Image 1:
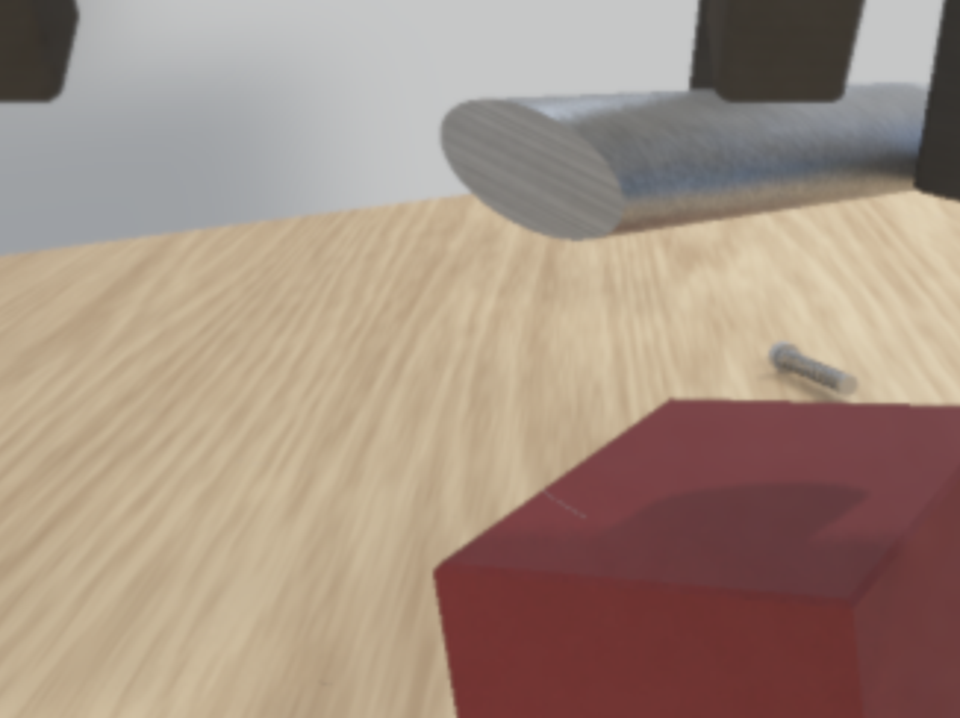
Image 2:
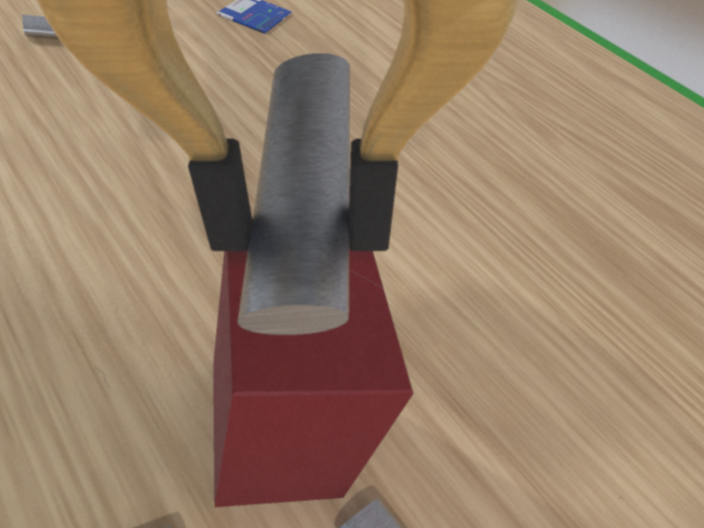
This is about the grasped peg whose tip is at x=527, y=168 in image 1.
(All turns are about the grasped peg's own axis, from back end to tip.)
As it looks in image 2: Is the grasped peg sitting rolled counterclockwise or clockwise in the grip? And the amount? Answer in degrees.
Counterclockwise, 9°
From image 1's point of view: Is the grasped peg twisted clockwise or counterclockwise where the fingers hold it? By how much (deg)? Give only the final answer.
Clockwise, 9°
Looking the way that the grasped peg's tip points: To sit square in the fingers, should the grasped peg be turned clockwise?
Yes
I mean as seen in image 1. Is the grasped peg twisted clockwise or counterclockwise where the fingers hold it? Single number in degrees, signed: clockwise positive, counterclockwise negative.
9
